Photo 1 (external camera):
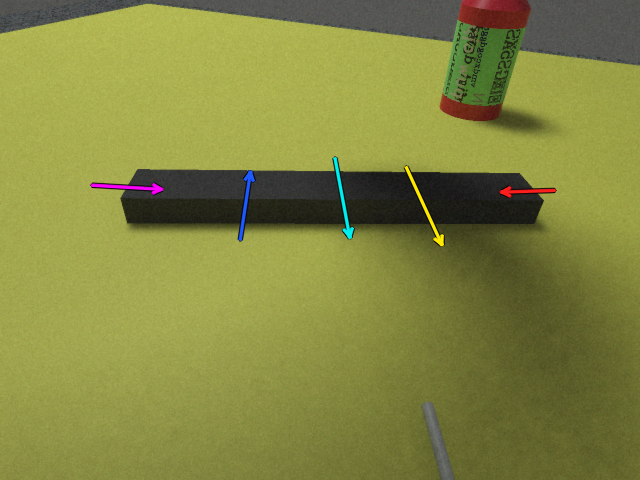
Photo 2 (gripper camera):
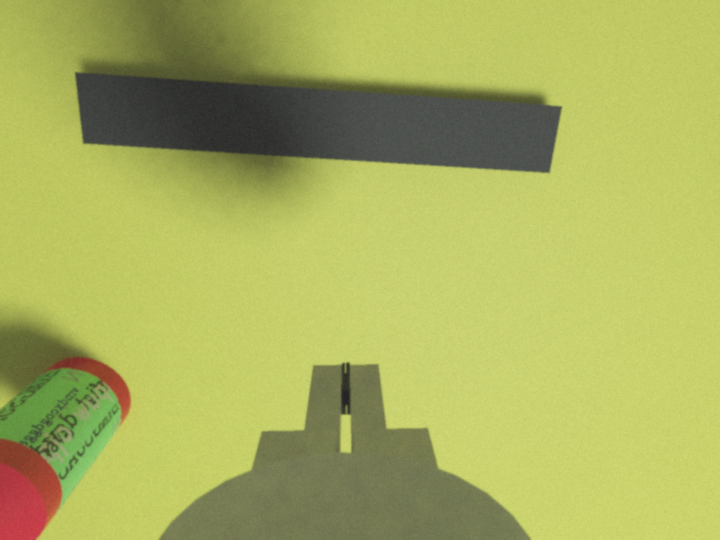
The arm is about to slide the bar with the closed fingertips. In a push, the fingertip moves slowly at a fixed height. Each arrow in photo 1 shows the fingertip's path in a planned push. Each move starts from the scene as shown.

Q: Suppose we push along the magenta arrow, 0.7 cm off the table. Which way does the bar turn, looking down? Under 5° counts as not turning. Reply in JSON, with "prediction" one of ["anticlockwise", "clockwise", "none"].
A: {"prediction": "none"}

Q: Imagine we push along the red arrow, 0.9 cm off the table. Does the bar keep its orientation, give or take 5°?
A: Yes.
